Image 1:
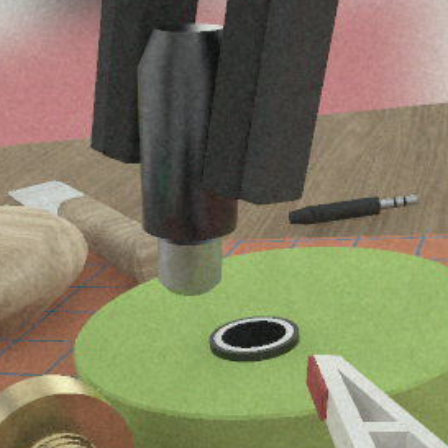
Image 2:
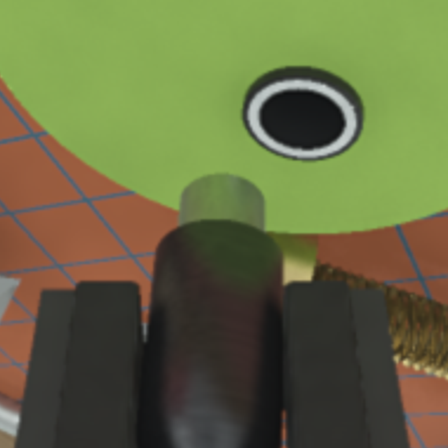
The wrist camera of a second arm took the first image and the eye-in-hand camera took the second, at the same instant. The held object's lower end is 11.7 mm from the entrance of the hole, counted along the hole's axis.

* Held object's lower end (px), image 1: [189, 287]
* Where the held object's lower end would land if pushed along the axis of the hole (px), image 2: [234, 140]
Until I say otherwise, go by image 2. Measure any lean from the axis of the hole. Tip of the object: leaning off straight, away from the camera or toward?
Away
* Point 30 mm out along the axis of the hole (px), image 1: [237, 200]
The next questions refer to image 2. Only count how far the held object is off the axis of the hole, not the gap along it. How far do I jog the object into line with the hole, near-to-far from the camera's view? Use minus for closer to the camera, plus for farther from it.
-7.7 mm
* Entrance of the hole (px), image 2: [301, 120]
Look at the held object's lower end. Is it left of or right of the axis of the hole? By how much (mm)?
Left, 10.1 mm
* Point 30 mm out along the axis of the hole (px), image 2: [275, 272]
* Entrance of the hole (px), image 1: [253, 334]
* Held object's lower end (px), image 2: [223, 194]
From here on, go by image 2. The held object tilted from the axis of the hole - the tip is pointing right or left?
Left
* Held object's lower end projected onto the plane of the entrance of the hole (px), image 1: [197, 335]
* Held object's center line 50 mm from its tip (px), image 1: [188, 41]
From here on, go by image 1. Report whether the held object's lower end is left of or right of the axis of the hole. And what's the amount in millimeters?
Left, 12.3 mm
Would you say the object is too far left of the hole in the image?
Yes
